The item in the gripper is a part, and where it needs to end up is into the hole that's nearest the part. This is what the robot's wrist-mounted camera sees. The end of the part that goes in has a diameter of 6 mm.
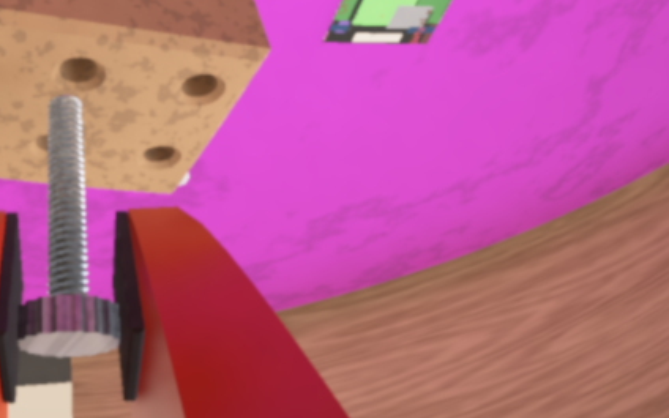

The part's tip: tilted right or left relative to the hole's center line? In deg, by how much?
0.0°
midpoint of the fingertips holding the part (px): (67, 249)
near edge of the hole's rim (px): (78, 62)
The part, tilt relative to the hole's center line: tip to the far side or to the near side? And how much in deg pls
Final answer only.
0.0°
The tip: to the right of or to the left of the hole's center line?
left
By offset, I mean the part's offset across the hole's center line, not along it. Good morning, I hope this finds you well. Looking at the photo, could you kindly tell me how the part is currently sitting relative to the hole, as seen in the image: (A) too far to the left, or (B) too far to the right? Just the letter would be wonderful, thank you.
A
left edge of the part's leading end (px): (48, 104)
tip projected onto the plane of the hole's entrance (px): (64, 77)
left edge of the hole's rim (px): (58, 76)
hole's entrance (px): (78, 75)
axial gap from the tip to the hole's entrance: 6.0 mm
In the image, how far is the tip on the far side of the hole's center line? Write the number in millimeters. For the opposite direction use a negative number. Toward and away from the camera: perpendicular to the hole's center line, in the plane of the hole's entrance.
0.6
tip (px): (64, 104)
